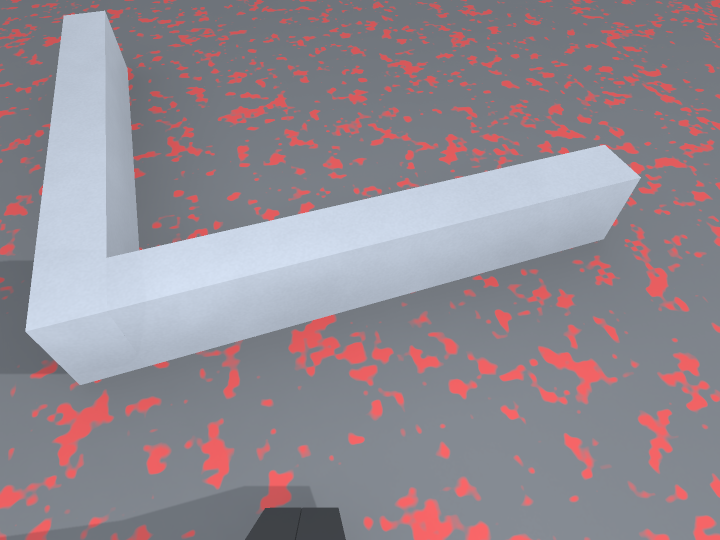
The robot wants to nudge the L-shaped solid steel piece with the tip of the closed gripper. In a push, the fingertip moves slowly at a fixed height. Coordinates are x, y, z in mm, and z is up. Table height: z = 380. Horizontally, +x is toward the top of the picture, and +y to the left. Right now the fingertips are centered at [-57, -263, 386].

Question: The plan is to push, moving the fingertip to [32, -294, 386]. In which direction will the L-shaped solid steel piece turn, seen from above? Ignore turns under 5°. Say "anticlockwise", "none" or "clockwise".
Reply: anticlockwise
